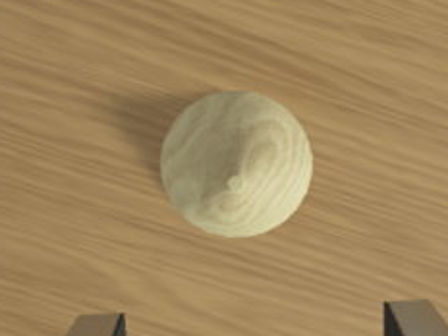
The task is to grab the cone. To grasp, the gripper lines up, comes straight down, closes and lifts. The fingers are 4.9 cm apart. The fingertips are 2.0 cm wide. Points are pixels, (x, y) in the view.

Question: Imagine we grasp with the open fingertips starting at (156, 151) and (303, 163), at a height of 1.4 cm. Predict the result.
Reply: It slips out of the fingers as they lift.
